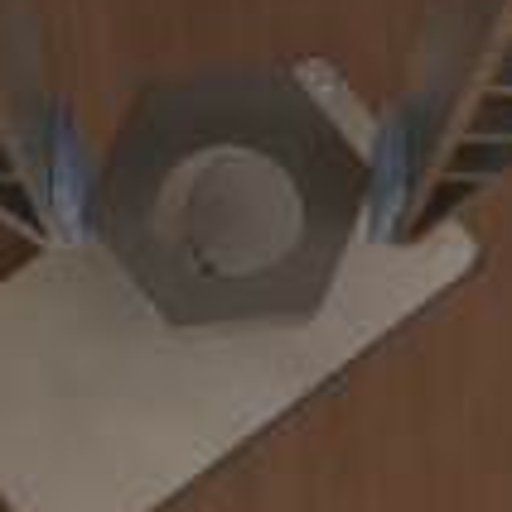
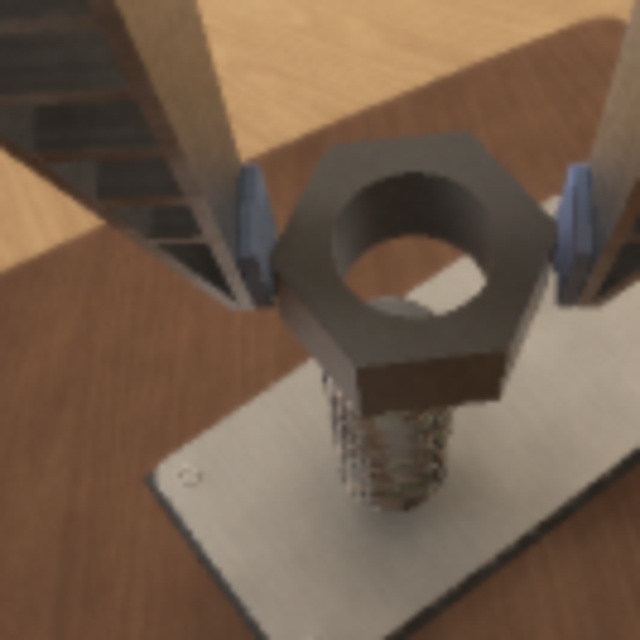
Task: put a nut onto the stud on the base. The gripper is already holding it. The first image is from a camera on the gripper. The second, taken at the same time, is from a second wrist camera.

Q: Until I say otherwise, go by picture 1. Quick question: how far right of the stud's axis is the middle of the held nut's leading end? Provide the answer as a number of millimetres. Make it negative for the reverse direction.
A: -3.6
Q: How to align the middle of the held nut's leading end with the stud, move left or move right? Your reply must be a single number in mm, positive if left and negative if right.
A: -3.6
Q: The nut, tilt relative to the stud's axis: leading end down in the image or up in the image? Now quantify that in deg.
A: 0 degrees
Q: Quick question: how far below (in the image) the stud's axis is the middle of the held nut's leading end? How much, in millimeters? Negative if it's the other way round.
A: 3.3
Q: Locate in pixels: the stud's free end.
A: (252, 210)
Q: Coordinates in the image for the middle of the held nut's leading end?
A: (227, 219)
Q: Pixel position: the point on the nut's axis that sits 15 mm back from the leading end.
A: (228, 195)
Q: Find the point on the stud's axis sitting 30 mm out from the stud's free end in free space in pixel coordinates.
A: (258, 161)
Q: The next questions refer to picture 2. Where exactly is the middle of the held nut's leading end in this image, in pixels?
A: (414, 302)
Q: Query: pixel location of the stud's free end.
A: (389, 354)
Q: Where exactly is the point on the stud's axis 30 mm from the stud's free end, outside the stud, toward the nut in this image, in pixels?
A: (385, 256)
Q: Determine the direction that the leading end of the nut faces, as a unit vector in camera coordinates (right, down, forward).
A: [0.02, 0.38, 0.92]
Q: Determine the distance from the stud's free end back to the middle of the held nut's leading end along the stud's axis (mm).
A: 10.4 mm
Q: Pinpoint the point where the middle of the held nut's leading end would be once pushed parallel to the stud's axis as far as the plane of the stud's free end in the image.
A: (414, 333)
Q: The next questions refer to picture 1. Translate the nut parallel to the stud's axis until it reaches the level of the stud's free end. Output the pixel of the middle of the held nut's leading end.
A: (227, 233)
